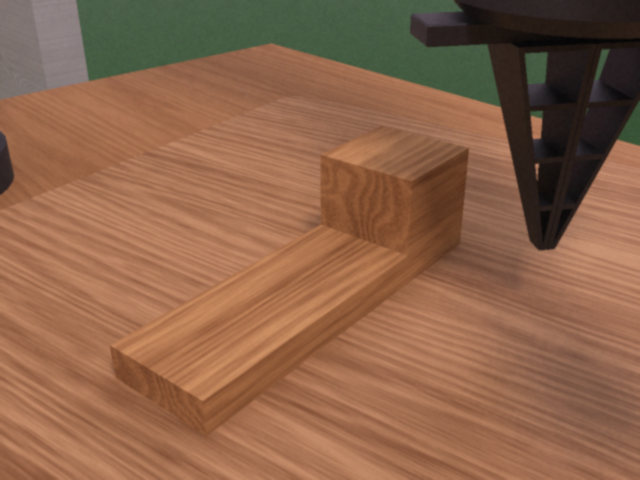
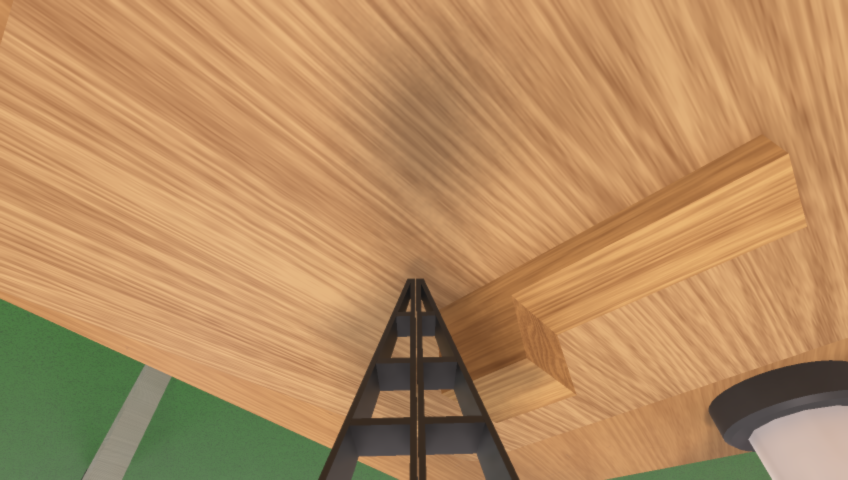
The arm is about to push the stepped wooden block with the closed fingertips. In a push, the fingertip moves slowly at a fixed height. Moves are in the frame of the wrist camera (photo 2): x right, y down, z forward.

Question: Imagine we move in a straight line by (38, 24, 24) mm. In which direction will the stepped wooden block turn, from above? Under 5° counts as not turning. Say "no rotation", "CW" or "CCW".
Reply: CCW

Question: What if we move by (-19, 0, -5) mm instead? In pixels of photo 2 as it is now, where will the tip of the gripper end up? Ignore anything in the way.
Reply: (358, 286)

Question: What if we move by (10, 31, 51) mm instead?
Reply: (438, 336)
